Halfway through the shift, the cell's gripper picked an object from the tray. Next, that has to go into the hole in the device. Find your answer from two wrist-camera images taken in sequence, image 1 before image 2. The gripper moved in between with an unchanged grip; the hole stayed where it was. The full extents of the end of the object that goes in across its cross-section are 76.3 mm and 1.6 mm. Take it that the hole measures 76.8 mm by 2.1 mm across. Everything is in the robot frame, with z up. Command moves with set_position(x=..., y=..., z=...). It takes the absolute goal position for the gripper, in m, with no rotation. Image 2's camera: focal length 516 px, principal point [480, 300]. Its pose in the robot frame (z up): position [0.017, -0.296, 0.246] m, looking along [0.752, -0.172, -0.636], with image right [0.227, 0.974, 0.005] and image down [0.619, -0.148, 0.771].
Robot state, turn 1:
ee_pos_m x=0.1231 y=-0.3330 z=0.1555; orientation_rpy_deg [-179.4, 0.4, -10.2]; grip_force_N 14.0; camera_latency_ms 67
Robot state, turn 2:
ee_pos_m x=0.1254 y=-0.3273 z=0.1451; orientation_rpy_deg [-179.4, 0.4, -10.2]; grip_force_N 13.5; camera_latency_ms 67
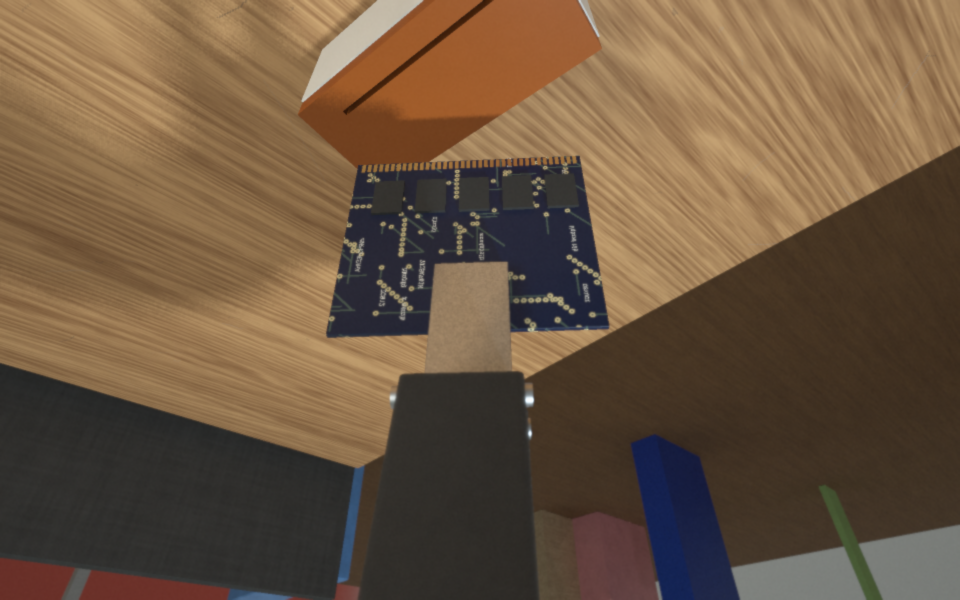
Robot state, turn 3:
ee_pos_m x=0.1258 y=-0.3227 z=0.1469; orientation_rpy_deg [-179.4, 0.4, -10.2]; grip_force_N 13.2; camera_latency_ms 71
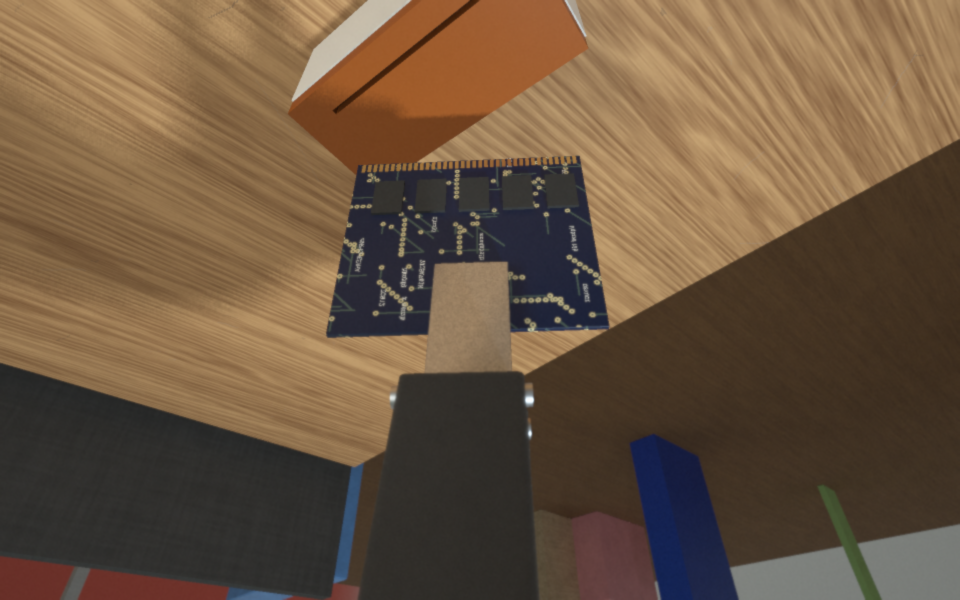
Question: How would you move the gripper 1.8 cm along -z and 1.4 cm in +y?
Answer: set_position(x=0.1258, y=-0.3087, z=0.1289)

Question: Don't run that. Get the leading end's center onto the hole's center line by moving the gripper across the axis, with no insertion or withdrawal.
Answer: set_position(x=0.1028, y=-0.3409, z=0.1469)
